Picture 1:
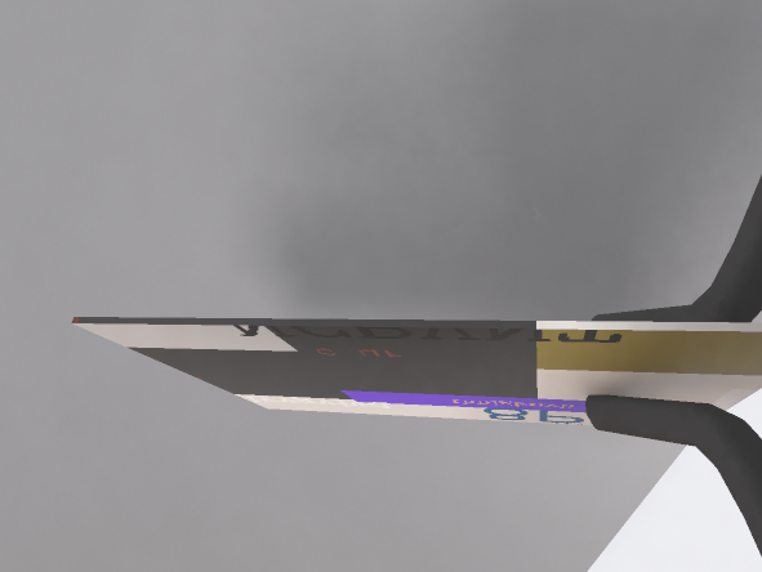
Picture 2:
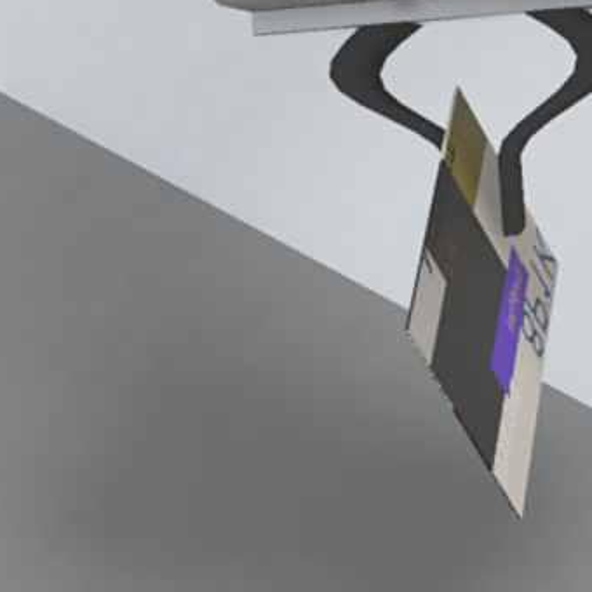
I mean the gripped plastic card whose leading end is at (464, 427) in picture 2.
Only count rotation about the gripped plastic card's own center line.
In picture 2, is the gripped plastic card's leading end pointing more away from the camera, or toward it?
toward

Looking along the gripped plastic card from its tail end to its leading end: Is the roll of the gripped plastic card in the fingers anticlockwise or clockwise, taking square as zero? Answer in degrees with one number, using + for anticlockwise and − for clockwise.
-15

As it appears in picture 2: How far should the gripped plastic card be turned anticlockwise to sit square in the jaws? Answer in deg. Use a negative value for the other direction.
-15

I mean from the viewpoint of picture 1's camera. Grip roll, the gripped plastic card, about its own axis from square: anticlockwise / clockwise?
clockwise

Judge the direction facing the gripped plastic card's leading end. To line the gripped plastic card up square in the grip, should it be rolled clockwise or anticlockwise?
clockwise
